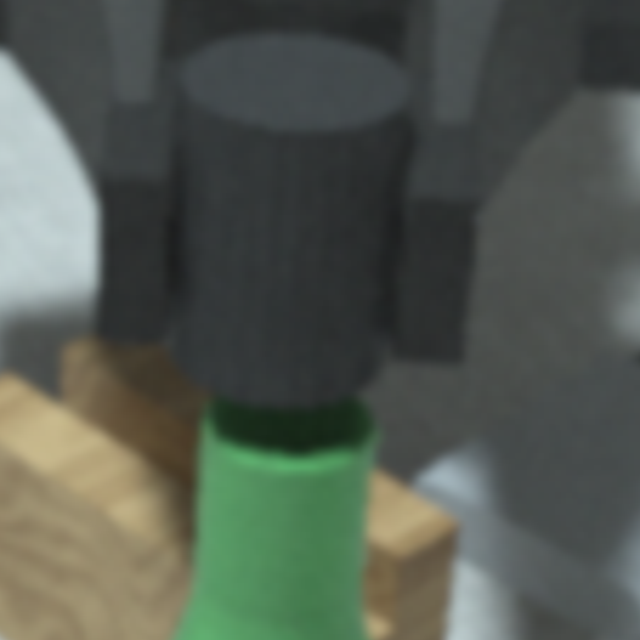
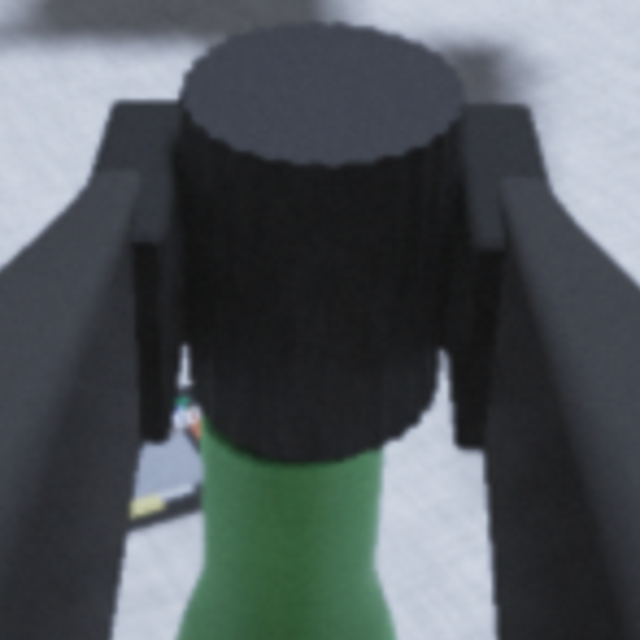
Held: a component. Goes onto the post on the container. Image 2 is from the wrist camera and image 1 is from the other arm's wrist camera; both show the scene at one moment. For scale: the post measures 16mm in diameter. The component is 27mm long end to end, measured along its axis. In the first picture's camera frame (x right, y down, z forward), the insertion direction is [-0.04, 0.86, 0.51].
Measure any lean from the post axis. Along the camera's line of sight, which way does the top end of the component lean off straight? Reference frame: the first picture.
Away from the camera
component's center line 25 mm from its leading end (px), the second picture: (321, 115)
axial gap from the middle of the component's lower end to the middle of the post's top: 5.5 mm
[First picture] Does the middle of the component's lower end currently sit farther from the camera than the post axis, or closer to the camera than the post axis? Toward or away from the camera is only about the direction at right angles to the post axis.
farther
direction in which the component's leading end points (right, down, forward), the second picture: [0.03, 0.90, 0.43]
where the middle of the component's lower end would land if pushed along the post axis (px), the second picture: (311, 426)
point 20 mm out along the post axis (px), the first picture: (303, 230)
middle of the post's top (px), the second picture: (294, 404)
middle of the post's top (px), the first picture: (290, 417)
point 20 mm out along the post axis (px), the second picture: (298, 208)
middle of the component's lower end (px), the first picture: (277, 350)
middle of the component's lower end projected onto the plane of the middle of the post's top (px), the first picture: (274, 400)
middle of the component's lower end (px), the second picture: (313, 375)
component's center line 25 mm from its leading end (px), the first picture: (293, 104)
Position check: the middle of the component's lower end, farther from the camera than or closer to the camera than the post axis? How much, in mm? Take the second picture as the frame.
closer, 2.7 mm
